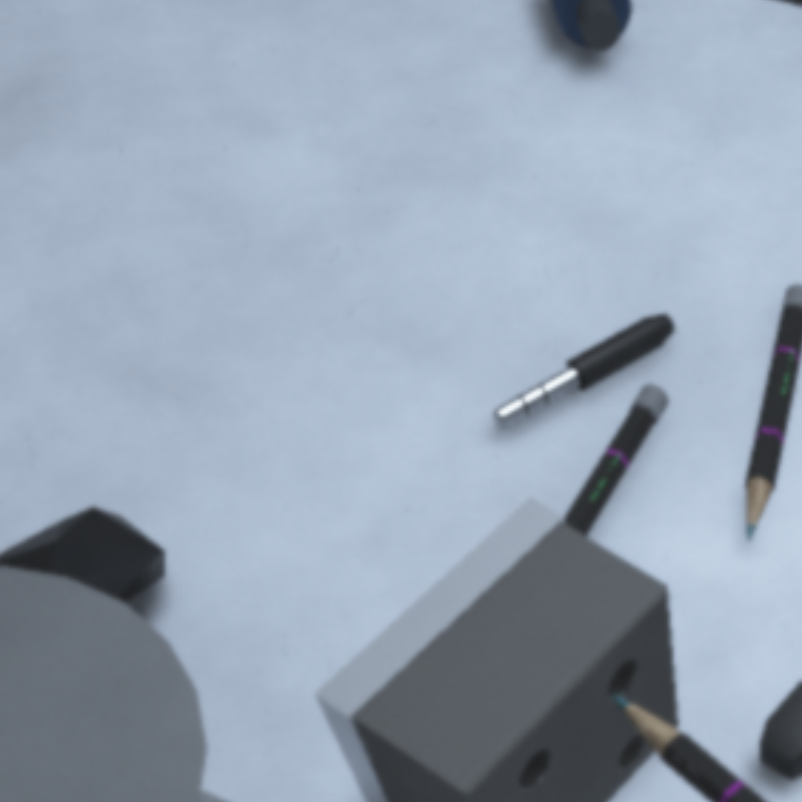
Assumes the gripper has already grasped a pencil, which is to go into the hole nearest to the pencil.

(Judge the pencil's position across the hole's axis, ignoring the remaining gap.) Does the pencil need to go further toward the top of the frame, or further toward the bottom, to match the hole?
Further toward the top

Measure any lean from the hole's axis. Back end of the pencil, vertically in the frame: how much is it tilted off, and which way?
7°, down

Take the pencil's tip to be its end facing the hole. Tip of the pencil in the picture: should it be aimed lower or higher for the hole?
lower

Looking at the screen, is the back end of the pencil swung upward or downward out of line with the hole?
downward
